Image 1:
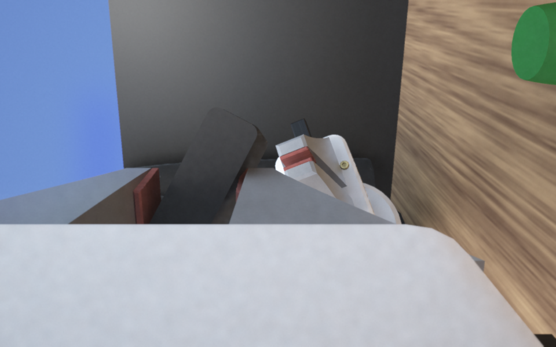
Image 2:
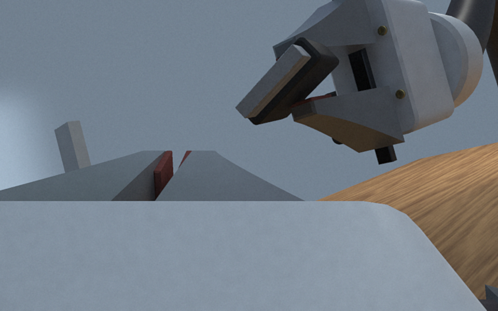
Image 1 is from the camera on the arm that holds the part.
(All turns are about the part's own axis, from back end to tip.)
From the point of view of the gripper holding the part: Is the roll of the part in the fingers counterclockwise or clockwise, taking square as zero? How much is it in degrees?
clockwise, 28°
